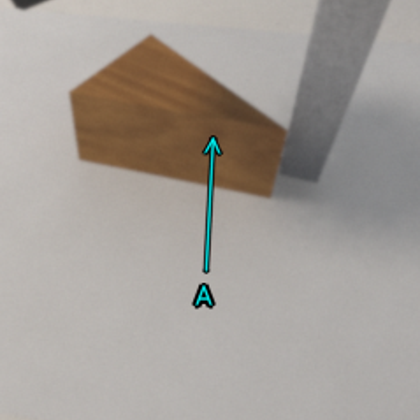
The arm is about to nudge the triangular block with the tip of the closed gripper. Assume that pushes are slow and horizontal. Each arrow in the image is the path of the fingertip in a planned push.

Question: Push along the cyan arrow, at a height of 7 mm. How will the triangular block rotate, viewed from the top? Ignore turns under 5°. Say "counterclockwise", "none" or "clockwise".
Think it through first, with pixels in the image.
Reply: The push goes from (206, 270) to (213, 138).
In the image, it goes mostly up.
The center of mass is at (164, 116). Projected to the push's height, it's at (163, 135).
The push's line passes right of the center of mass.
Pushing up, right of the center of mass, turns it counterclockwise.
Answer: counterclockwise
